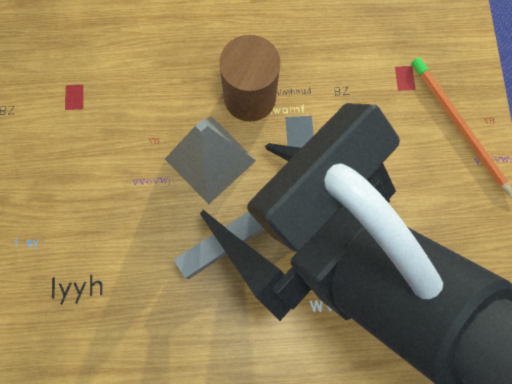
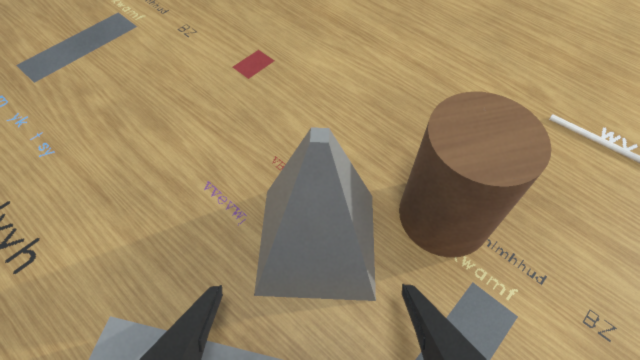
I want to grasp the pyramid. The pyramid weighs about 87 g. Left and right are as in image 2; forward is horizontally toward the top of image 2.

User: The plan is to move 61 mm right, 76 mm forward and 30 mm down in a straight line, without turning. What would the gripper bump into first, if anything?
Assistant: The pyramid
